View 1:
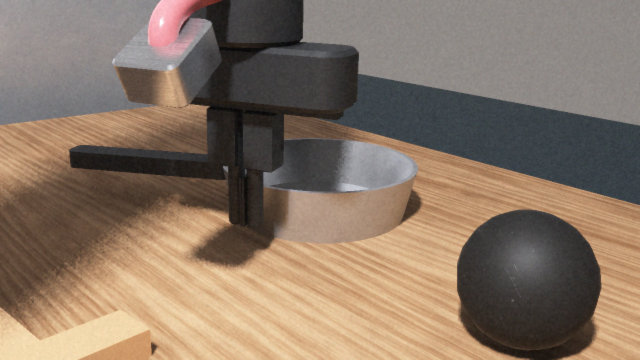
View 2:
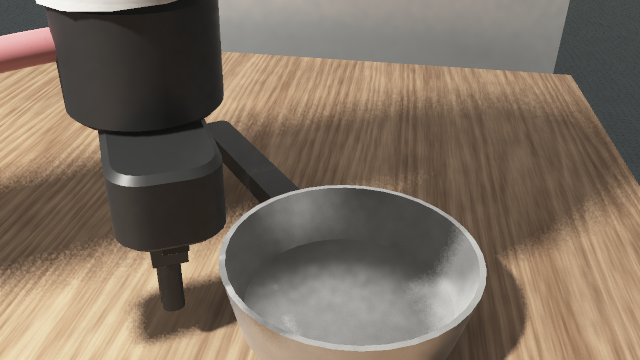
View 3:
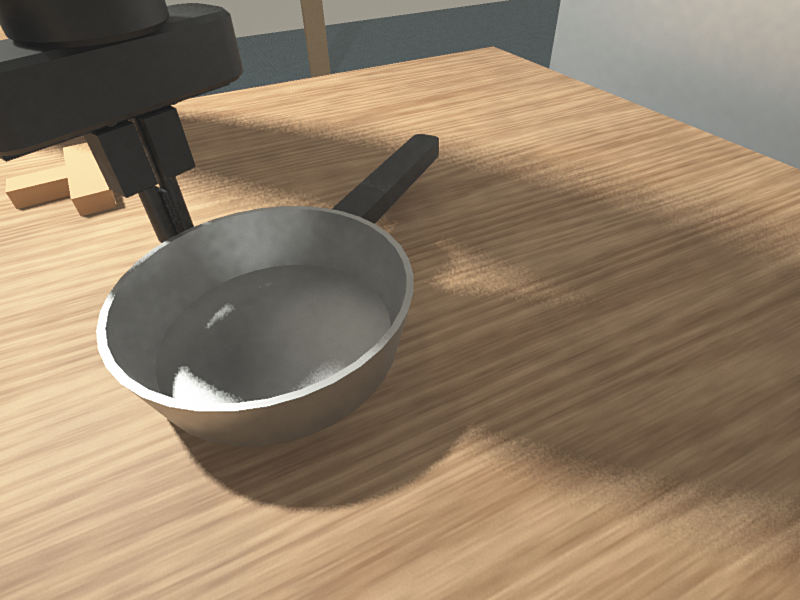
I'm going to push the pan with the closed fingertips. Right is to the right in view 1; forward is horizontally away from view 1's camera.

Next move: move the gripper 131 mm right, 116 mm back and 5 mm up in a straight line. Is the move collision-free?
No
